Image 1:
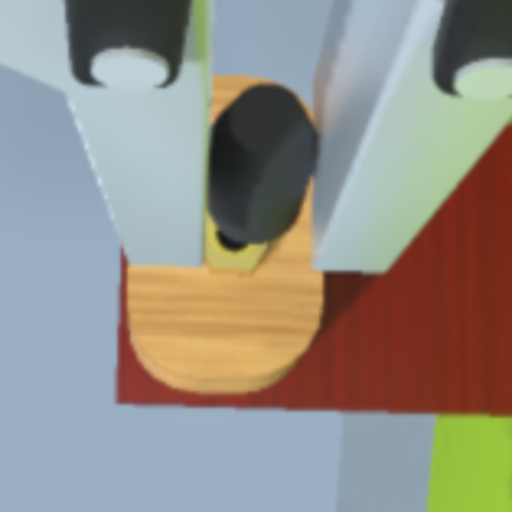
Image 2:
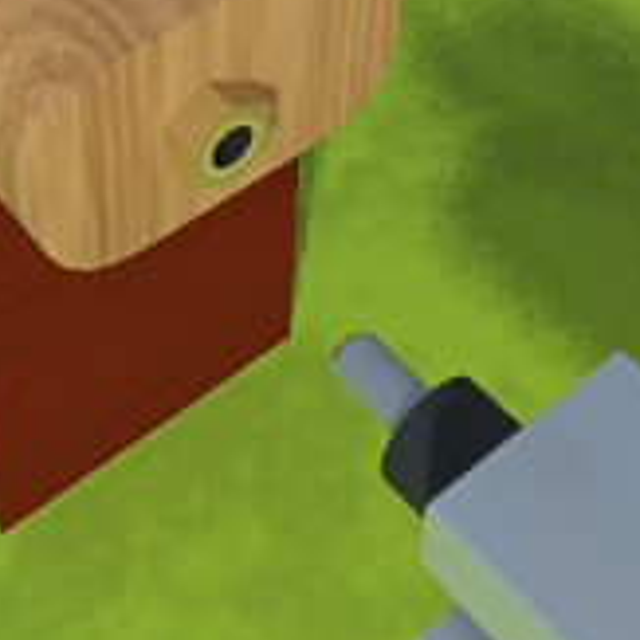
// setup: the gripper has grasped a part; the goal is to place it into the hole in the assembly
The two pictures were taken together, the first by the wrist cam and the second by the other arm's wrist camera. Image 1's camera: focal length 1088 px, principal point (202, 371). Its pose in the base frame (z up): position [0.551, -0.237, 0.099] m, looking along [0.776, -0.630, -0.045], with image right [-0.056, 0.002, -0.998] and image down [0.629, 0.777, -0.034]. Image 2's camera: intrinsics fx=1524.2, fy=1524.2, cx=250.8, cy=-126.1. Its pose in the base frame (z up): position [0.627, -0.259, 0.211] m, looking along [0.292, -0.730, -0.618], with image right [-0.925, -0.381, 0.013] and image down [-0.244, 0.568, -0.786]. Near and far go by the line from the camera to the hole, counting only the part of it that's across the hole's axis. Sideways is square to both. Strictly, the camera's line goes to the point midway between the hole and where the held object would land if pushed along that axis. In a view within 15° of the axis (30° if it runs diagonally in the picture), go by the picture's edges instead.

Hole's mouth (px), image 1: (233, 234)
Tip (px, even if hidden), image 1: (249, 225)
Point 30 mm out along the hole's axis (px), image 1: (252, 166)
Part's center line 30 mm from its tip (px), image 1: (264, 136)
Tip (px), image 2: (347, 349)
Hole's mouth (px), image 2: (232, 147)
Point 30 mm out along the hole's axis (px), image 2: (426, 335)
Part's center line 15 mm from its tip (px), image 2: (460, 460)
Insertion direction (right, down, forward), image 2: [-0.62, -0.49, 0.61]
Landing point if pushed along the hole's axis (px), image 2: (180, 178)
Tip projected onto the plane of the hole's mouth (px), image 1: (233, 277)
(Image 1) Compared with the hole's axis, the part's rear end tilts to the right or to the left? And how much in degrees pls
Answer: Left, 2 deg
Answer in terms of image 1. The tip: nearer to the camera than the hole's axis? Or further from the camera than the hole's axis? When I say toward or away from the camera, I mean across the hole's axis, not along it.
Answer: Nearer
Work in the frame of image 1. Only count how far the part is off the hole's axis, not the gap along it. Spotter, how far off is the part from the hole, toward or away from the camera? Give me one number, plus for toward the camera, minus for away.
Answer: +6.6 mm
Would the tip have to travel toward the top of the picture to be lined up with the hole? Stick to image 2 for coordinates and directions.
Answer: Yes
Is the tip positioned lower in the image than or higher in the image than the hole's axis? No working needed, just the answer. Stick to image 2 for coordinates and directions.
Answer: Lower
